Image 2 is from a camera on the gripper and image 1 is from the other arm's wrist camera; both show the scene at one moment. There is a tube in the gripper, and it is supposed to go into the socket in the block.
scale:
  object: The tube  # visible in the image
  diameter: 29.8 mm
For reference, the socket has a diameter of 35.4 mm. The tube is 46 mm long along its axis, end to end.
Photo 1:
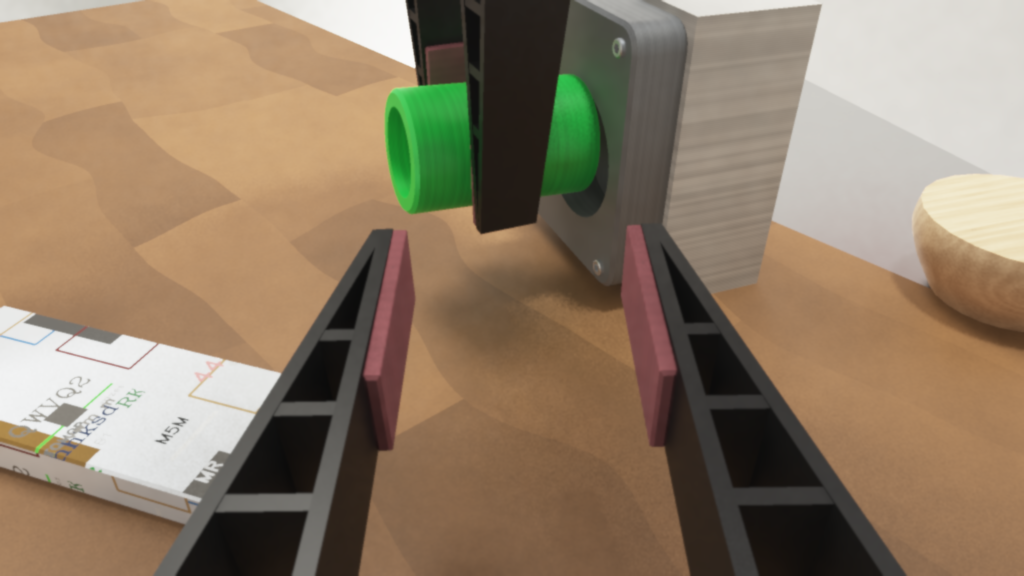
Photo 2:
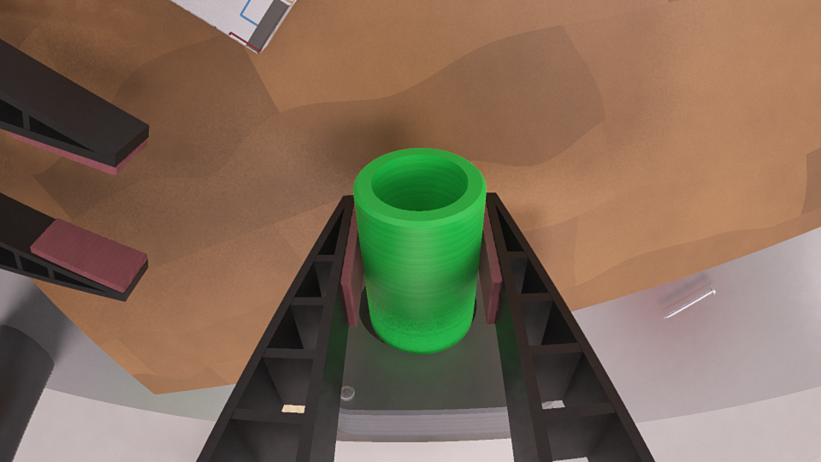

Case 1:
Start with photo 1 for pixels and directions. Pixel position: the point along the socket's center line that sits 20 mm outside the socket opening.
(504, 161)
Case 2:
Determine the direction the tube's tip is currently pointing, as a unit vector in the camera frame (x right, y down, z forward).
[0.93, -0.16, 0.33]
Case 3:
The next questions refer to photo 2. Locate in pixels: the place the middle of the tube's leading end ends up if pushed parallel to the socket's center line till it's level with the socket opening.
(421, 313)
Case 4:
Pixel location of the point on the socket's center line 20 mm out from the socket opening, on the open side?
(416, 252)
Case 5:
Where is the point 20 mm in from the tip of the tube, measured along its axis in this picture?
(420, 263)
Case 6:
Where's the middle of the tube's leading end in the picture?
(421, 311)
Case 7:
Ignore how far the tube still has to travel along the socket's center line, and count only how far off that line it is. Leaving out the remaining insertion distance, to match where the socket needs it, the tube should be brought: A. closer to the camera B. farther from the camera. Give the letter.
B
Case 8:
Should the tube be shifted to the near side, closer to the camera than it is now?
No
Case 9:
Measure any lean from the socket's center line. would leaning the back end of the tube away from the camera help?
yes
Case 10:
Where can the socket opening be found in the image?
(417, 302)
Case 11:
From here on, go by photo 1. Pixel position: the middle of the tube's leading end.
(572, 133)
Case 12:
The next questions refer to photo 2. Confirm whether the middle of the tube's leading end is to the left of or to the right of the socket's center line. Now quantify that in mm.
1.1 mm right
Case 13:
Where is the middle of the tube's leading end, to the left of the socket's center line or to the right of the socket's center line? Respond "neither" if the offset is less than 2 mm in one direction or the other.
neither
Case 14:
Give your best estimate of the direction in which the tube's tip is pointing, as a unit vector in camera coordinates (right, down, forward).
[0.03, 0.75, 0.66]
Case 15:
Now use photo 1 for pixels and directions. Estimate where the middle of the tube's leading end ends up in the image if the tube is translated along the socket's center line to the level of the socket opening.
(575, 133)
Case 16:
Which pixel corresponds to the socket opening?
(576, 150)
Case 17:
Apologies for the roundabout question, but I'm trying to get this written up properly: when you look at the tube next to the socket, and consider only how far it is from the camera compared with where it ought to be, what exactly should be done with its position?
Move it farther from the camera
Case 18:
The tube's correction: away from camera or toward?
Away from the camera.
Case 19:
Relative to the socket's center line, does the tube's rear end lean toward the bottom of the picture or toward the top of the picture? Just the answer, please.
up
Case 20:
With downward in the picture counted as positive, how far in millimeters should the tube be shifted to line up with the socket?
+4.3 mm
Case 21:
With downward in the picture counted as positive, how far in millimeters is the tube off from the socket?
-4.3 mm
